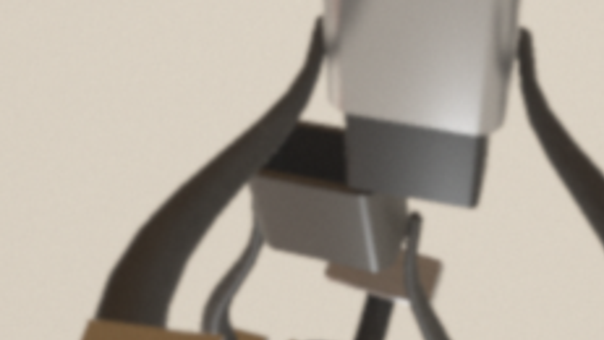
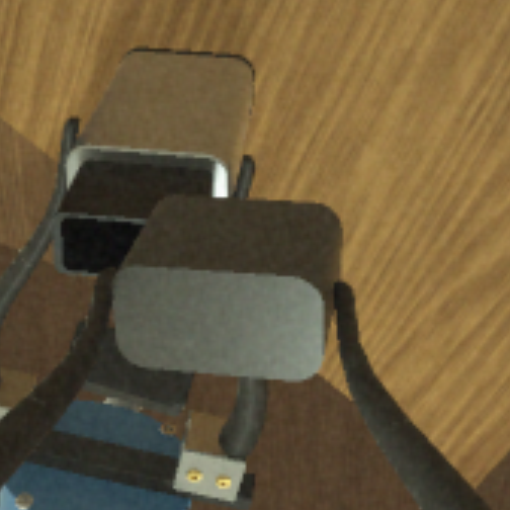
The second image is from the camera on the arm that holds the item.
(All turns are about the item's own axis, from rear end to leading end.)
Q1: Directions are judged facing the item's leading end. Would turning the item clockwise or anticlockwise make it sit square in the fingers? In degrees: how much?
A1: 5.2° anticlockwise
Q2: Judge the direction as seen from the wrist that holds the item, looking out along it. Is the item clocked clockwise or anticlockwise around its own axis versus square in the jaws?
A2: Anticlockwise
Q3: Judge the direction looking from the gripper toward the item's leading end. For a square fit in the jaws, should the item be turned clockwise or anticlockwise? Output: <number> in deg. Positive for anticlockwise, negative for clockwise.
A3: -5.2
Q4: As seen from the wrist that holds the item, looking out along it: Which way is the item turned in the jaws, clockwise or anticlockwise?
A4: Anticlockwise
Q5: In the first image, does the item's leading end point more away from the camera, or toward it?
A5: Toward
